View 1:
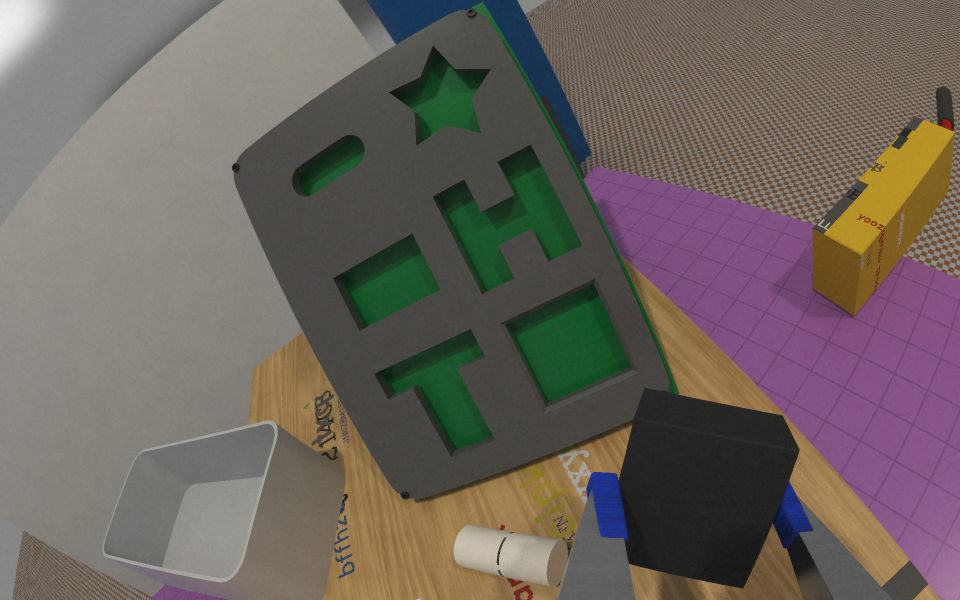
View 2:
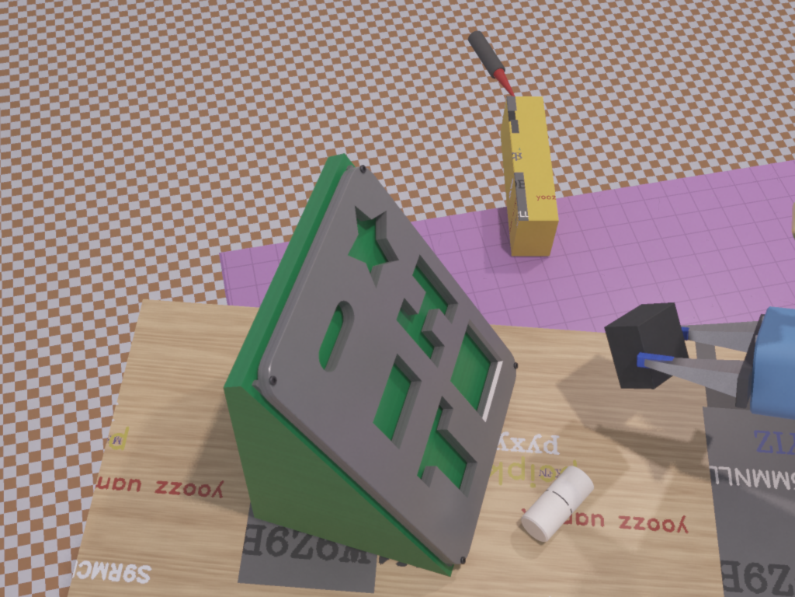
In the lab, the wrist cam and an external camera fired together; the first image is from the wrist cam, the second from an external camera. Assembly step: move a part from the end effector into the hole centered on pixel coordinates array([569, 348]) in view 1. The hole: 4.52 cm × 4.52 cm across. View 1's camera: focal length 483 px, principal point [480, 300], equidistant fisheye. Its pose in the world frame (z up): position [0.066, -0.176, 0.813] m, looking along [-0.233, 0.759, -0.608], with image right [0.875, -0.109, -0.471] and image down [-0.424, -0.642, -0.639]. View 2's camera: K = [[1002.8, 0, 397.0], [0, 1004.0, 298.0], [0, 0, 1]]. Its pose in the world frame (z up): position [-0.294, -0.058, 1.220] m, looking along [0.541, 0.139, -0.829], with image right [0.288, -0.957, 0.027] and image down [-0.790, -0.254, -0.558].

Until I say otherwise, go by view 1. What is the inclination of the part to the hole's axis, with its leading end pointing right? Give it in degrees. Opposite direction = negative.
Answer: 12
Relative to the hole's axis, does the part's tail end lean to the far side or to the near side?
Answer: near side
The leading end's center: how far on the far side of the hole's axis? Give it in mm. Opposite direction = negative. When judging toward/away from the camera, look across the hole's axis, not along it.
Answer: 20.9
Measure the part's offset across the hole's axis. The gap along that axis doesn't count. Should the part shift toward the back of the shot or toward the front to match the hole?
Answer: Toward the front
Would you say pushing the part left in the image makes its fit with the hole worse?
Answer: No
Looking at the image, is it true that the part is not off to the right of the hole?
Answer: No
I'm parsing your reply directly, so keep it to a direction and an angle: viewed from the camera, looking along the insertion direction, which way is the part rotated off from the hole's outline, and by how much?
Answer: clockwise 34°
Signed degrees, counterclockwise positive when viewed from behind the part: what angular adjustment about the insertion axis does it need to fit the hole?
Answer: +34
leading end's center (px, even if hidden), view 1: [696, 467]
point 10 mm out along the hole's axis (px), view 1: [569, 355]
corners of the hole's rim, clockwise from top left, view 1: [504, 326], [593, 284], [633, 370], [546, 408]
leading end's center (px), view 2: [630, 345]
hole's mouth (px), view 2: [477, 370]
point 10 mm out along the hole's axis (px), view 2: [490, 369]
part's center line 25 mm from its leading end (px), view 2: [663, 345]
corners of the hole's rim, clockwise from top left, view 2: [470, 322], [500, 361], [485, 418], [452, 380]
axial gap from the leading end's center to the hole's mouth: 92.2 mm
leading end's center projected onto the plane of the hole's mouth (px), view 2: [504, 355]
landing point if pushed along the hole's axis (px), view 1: [648, 369]
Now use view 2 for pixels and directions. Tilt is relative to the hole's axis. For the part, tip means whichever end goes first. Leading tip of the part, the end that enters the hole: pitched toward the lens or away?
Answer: Away
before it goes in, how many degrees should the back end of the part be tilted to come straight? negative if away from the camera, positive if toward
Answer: -15°
